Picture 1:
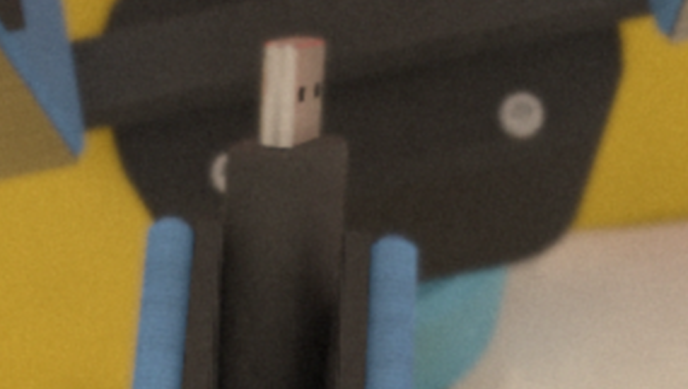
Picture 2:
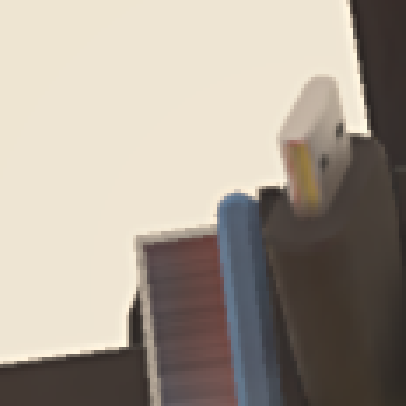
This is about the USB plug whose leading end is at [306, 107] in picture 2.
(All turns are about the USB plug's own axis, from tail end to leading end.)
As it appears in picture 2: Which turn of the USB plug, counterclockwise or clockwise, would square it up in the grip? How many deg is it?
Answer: counterclockwise, 18°
